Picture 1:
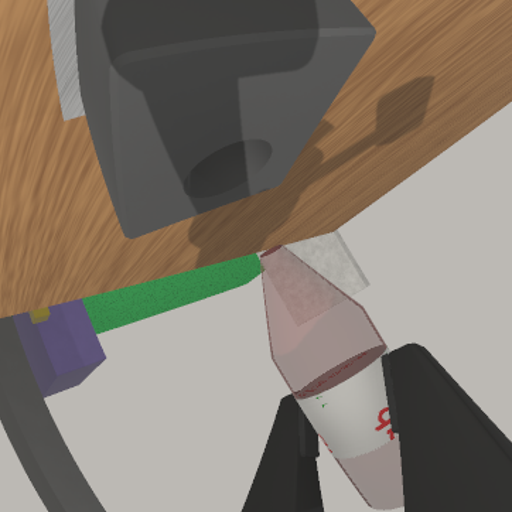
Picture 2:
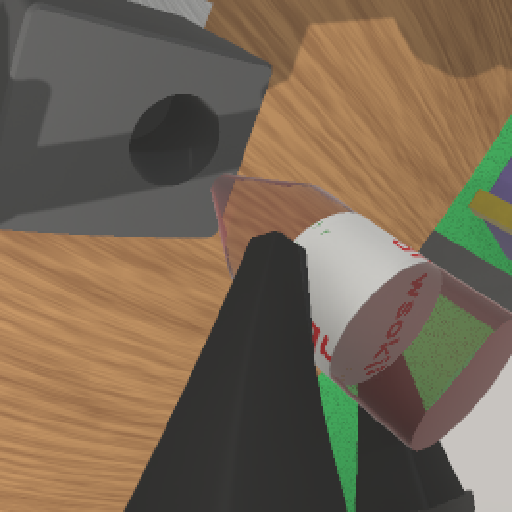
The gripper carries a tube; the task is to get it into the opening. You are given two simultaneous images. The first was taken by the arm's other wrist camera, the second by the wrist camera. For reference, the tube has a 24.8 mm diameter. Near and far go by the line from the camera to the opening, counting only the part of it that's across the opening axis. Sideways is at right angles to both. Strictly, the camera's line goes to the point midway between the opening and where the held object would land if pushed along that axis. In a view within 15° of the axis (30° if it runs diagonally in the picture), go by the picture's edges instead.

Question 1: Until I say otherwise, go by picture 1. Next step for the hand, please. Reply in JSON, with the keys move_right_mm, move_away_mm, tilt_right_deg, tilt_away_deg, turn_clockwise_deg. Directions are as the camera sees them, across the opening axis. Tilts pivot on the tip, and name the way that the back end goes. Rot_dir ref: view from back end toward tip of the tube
{"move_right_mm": 0.0, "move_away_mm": 0.1, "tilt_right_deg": 0, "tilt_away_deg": 0, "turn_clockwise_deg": 0}
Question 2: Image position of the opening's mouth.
(228, 170)
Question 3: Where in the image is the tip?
(271, 251)
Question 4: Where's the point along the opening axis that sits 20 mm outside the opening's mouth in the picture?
(263, 237)
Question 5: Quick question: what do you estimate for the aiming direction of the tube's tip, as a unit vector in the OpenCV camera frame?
[-0.50, -0.84, 0.19]
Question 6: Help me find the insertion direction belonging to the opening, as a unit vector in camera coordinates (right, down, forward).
[-0.51, -0.84, 0.19]
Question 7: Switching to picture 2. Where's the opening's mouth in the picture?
(176, 141)
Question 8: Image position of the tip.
(223, 186)
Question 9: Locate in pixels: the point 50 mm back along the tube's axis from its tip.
(390, 327)
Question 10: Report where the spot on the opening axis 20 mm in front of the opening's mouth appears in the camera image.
(214, 178)
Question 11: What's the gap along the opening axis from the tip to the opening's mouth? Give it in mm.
23.9 mm
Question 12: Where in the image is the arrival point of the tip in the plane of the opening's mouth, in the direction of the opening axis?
(175, 141)
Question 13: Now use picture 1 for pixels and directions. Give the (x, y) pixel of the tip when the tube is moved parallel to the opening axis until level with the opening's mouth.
(228, 170)
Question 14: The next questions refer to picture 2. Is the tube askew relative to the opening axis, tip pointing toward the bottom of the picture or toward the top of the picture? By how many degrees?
0 deg
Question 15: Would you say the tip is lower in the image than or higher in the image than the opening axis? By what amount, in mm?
Lower, 0.1 mm
